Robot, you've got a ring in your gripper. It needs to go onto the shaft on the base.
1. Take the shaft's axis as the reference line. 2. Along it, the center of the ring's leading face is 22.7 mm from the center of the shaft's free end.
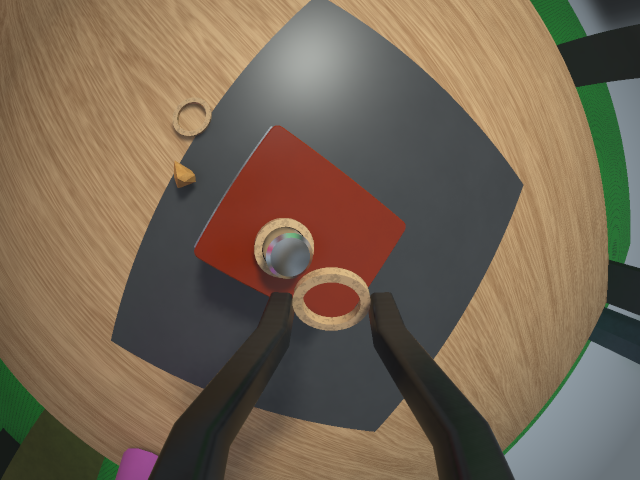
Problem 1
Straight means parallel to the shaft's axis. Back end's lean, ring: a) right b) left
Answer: b
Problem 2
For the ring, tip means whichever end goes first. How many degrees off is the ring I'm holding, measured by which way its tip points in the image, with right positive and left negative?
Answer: 19.2°
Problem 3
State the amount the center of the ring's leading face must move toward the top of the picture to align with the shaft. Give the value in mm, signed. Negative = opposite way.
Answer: 13
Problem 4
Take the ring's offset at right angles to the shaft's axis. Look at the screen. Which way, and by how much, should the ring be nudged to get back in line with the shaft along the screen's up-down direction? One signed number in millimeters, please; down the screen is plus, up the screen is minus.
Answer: -13 mm
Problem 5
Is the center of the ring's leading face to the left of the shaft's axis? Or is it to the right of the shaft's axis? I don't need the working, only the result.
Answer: Right
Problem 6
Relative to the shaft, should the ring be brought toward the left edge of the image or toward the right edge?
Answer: It should be brought toward the left edge.
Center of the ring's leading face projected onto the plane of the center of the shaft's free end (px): [316, 279]
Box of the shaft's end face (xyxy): [270, 237, 310, 276]
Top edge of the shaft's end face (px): [289, 237]
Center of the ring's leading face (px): [331, 297]
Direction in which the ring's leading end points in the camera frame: [0.00, -0.48, 0.88]
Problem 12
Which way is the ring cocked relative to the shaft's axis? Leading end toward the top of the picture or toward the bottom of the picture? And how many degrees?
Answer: Up, 15.8°
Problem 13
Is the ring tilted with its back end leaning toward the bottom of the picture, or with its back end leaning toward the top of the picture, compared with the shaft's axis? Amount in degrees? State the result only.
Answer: Down, 15.8°
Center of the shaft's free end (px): [290, 257]
